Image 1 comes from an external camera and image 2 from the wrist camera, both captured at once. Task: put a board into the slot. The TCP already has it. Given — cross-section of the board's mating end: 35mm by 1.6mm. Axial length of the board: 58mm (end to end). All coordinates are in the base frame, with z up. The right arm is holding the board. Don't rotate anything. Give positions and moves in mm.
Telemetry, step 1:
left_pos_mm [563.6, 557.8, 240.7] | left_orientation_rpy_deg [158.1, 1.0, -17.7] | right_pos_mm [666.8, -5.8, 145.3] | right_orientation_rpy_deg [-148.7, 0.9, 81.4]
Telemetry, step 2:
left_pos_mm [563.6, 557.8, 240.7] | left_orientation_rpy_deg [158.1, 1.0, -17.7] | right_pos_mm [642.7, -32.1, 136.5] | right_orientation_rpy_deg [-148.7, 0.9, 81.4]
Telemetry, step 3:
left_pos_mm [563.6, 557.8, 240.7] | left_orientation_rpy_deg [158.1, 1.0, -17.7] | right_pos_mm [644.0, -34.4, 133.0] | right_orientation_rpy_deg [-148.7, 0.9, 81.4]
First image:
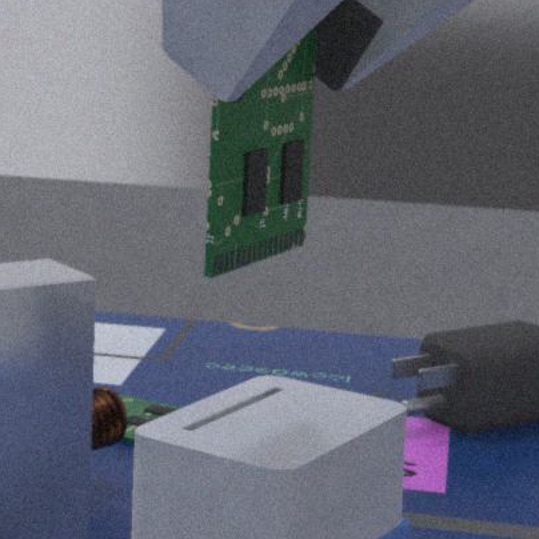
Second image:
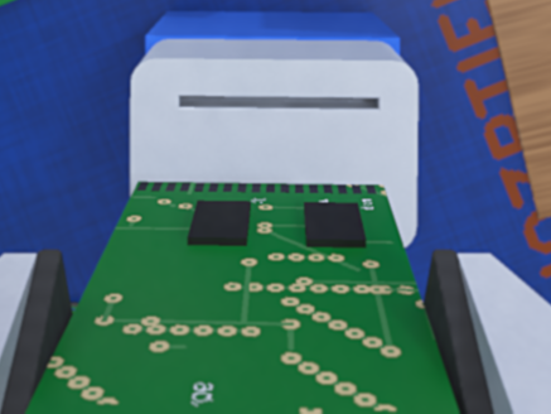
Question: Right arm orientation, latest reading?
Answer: [-148.7, 0.9, 81.4]
